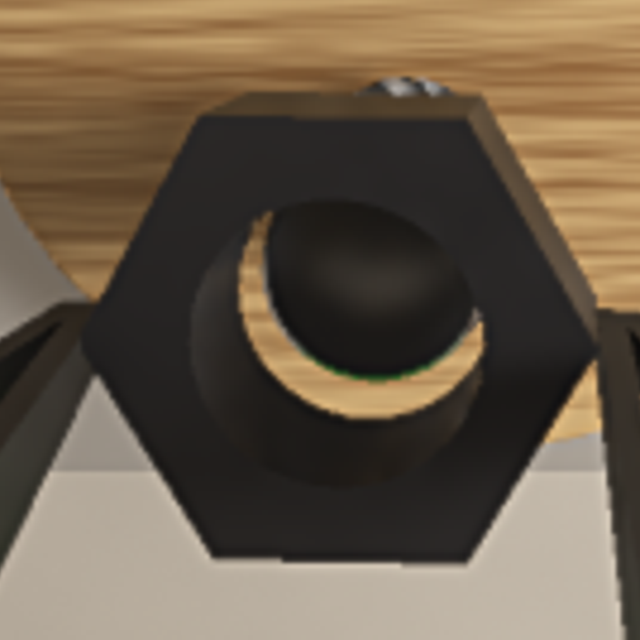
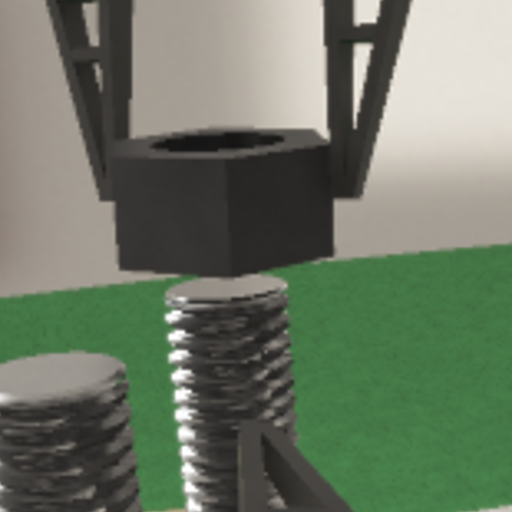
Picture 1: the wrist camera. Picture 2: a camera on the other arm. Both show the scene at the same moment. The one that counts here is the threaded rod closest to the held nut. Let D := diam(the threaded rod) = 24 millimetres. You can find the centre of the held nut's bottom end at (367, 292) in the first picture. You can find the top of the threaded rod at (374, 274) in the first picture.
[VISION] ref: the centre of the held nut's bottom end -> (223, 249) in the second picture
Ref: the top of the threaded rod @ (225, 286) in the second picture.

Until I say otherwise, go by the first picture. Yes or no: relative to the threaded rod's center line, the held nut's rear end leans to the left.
Yes
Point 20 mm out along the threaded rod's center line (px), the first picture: (358, 331)
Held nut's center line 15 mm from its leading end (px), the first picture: (345, 330)
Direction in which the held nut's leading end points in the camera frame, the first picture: [0.04, -0.20, 0.98]
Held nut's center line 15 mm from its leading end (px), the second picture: (219, 170)
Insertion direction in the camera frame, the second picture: [0.08, 0.96, 0.28]
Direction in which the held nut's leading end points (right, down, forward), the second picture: [0.05, 0.94, 0.34]
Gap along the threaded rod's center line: 7 mm
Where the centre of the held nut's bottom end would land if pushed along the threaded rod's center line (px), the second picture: (226, 286)
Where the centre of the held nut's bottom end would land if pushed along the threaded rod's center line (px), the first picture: (372, 274)
